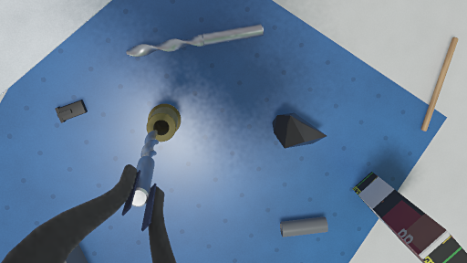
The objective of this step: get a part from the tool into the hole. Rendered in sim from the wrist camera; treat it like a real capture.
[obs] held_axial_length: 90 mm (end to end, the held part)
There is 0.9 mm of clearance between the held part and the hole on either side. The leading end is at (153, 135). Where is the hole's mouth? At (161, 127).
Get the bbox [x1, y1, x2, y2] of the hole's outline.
[153, 119, 169, 135]
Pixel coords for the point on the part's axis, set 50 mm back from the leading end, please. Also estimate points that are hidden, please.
(146, 163)
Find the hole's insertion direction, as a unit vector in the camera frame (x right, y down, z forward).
[-0.09, -0.13, 0.99]
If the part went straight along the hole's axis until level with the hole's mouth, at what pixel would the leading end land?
(154, 133)
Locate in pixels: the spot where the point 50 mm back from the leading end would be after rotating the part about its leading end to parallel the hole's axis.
(141, 159)
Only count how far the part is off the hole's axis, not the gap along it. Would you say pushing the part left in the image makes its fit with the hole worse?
Yes
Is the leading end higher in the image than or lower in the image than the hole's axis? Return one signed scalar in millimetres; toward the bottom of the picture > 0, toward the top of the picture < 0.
3
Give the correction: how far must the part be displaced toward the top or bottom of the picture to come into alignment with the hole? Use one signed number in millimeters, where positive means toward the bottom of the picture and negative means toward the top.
-3 mm
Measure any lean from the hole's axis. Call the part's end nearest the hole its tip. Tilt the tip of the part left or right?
Right
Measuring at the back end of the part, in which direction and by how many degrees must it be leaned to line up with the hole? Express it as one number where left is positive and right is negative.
+2.5°
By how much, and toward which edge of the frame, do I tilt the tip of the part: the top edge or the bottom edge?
2.3° toward the bottom edge
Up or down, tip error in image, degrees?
Up 2.3°
